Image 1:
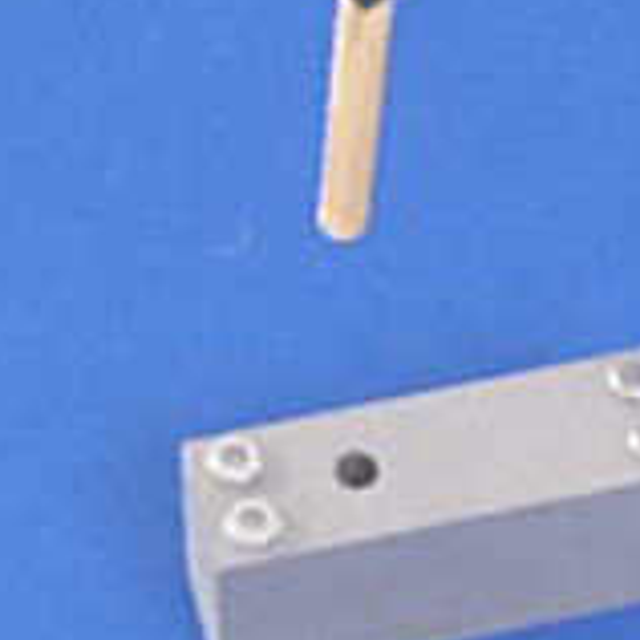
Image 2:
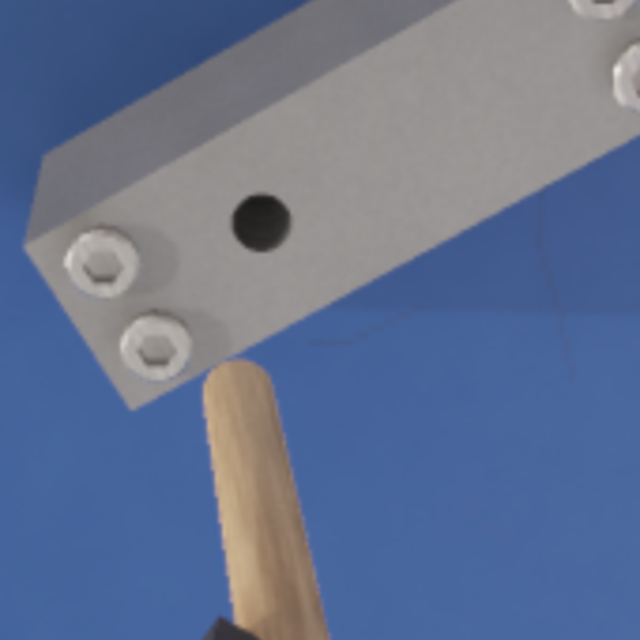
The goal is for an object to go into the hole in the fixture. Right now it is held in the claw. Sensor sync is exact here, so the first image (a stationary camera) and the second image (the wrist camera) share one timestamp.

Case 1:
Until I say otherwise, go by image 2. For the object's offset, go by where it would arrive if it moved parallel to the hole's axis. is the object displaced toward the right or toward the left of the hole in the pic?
toward the left
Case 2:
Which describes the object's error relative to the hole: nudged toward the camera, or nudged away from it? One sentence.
It's nudged toward the camera.
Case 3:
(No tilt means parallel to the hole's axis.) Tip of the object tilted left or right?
Left
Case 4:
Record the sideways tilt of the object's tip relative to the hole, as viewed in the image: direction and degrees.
Left, 3°
